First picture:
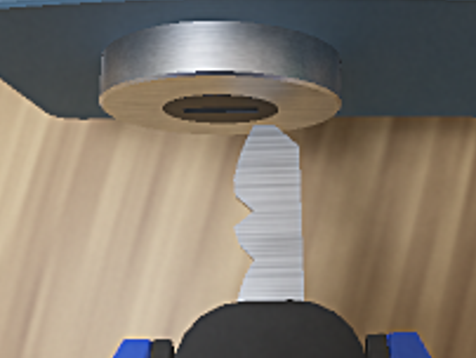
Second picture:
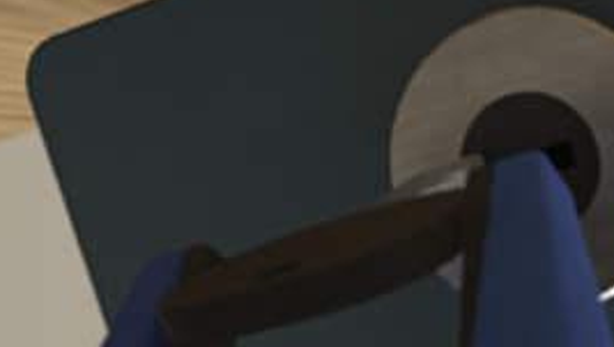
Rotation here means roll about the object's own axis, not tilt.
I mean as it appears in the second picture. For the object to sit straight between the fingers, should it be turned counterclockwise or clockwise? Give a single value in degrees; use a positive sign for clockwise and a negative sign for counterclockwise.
0
